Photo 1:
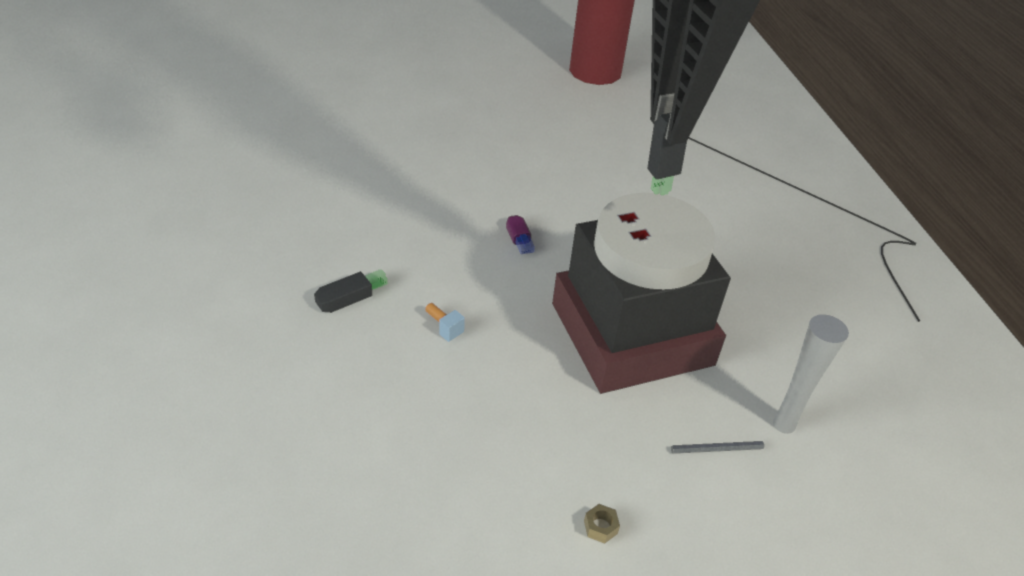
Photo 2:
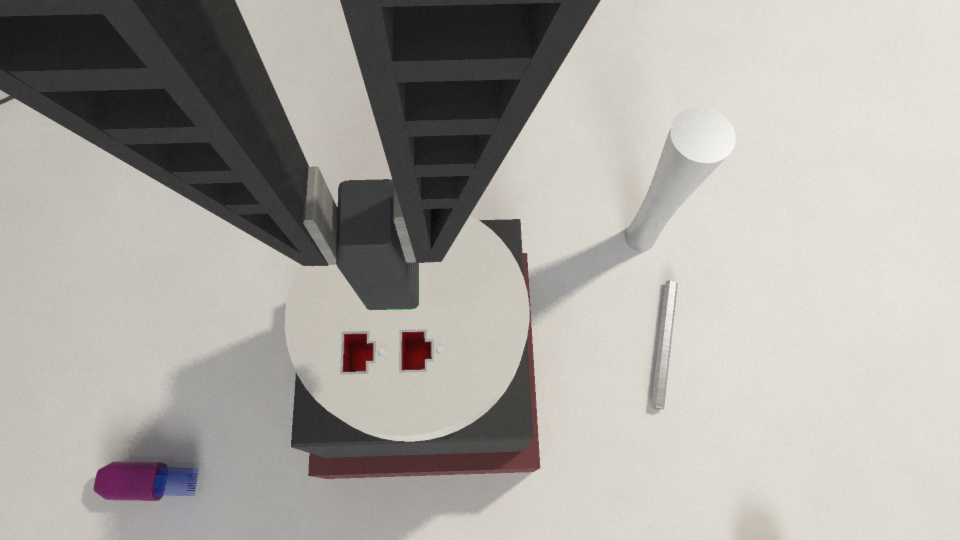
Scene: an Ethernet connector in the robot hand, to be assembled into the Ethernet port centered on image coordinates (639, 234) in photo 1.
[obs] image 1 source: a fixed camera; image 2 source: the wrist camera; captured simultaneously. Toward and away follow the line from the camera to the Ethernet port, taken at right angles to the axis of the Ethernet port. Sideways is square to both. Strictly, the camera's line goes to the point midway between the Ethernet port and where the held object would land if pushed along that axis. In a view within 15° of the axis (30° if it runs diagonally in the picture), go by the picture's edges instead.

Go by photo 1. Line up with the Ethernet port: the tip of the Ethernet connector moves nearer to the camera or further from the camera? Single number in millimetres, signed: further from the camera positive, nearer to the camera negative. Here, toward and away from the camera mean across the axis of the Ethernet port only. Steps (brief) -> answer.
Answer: Photo 1: tip at (660, 190), Ethernet port at (639, 234)
Photo 2: tip at (399, 289), Ethernet port at (413, 350)
Let g be the gap along the axis, d the offset away from photo 1's camera, and s the offset to the right in photo 1
s ≈ 7.1 mm
In photo 1 it looks 30.5 mm out along the axis: 0.77 g + 0.63 d = 30.5
In photo 2 it looks 16.7 mm out along the axis: 0.24 g + 0.8 d + 0.54 s = 16.7
Solving: g = 35.1 mm, d = 5.6 mm
Answer: -5.6

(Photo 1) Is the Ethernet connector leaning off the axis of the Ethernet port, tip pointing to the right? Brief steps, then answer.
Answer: Tip at (660, 190)
30 mm back along its center line: (667, 152)
If it were straight, that would be at (669, 151)
The difference has a component of 2.3 px to the left
At about 1.63 px/mm, that's 2.3 / 1.63 = 1.4 mm
Its top leans asin(1.4 / 30) = 3° that way, so its tip points to the right
Answer: yes

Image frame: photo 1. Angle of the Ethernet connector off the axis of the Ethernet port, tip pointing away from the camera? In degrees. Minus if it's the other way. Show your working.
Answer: If it were straight, the Ethernet connector would be seen about 54° from end-on
It's seen about 52° from end-on
Its top leans 54 - 52 = 2° nearer to the camera, so its tip points further from the camera
Answer: 2
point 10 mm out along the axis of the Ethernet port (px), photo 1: (642, 222)
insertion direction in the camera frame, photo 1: [-0.06, 0.72, 0.70]
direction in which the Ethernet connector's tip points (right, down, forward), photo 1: [-0.01, 0.70, 0.71]
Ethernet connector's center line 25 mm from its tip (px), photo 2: (387, 261)
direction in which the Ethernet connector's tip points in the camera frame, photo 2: [-0.01, 0.29, 0.96]
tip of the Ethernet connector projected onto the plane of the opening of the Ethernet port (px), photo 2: (411, 323)
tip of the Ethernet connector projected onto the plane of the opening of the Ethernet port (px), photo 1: (651, 231)
